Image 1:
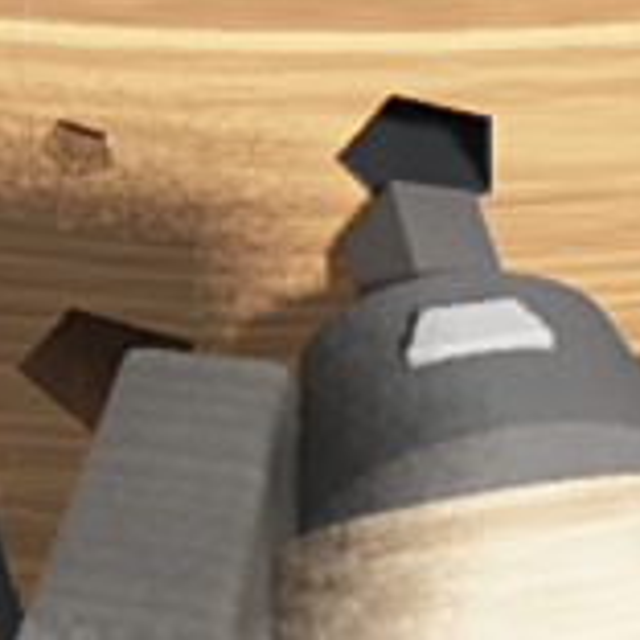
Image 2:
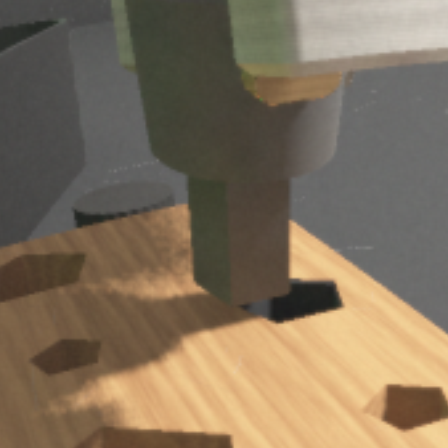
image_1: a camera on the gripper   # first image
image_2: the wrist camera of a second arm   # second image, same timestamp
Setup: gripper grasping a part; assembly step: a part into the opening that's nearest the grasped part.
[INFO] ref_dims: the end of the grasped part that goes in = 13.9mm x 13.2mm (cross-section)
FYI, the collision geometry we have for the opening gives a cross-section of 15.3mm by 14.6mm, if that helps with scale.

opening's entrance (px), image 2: (291, 298)
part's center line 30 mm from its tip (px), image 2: (239, 80)
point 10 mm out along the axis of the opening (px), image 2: (286, 233)
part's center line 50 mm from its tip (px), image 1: (533, 592)
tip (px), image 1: (416, 227)

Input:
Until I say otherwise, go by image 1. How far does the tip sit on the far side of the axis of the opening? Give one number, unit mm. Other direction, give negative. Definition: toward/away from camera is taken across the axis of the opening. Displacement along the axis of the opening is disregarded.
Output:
6.4

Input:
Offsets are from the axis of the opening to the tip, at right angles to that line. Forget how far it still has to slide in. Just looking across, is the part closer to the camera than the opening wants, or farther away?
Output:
farther away
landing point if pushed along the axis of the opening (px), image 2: (247, 305)
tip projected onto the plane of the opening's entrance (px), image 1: (415, 205)
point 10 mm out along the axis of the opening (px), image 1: (424, 216)
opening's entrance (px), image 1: (421, 157)

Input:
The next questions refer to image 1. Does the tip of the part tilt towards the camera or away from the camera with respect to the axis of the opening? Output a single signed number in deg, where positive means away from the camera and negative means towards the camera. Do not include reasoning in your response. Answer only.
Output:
0
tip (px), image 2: (245, 281)

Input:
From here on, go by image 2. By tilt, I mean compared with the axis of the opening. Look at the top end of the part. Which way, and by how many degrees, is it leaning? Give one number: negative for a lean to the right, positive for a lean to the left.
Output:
-3°

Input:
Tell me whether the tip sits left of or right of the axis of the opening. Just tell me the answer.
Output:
left

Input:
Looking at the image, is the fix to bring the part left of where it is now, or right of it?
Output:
The fix is to bring it right.
